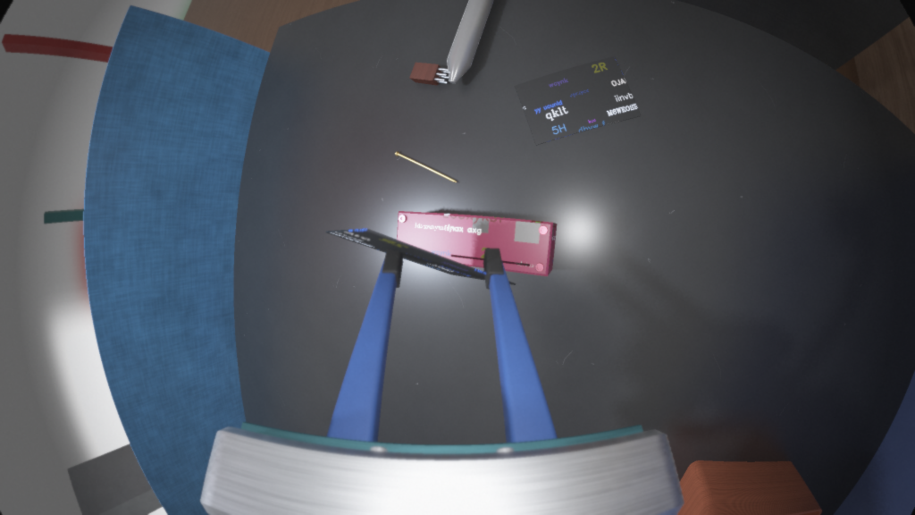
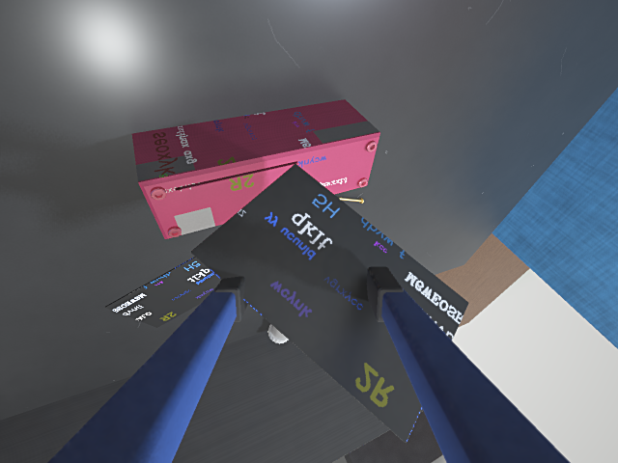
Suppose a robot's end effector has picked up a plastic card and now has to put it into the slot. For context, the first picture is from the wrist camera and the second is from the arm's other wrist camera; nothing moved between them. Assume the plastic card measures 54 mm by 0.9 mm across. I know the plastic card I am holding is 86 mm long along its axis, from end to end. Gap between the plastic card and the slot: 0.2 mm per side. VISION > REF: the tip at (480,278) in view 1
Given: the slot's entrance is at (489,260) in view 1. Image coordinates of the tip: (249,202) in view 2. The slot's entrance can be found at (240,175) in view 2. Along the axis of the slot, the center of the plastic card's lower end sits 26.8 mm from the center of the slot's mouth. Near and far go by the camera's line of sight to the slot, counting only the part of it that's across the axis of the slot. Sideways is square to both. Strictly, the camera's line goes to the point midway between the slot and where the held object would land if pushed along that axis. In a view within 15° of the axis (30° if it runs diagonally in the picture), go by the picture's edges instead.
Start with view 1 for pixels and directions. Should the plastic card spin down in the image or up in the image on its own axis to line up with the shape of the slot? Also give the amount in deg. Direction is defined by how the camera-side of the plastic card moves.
0 degrees
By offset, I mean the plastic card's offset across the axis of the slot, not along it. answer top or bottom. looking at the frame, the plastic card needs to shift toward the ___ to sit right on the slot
top
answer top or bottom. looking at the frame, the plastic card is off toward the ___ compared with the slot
bottom
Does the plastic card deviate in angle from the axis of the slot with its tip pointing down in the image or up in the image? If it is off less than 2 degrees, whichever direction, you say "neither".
down
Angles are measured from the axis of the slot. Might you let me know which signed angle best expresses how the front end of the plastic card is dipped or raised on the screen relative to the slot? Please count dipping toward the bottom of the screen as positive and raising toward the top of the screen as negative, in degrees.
+29°
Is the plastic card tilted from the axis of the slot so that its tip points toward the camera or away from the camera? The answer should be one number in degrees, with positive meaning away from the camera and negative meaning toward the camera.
-20
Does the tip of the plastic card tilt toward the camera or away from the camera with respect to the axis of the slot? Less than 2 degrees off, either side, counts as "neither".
toward
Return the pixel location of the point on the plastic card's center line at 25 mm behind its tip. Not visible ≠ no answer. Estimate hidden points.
(448,267)
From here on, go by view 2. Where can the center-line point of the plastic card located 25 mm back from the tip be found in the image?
(301,246)
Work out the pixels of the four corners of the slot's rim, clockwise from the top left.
(177,187), (295,161), (295,164), (178,190)
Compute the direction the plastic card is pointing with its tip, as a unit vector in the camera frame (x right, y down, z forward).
[-0.76, -0.64, 0.11]
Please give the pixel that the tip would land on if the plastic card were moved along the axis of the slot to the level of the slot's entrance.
(230,161)
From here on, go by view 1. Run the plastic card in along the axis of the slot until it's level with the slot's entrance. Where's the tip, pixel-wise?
(492,273)
